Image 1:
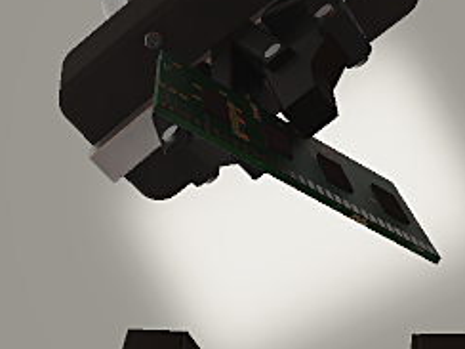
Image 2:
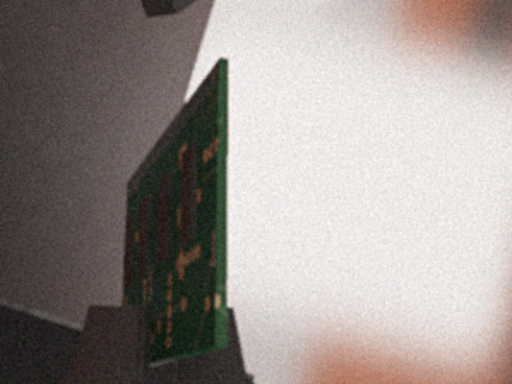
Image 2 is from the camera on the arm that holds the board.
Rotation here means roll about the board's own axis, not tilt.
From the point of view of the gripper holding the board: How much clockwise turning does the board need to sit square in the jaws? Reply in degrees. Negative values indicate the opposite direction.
-20.0

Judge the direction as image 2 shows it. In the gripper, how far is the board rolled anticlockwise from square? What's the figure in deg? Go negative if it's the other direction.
-20.0

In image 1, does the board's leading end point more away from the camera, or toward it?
toward

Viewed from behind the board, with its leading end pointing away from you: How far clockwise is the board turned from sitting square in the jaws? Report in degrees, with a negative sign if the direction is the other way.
20.0

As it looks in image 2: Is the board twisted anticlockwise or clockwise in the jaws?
clockwise
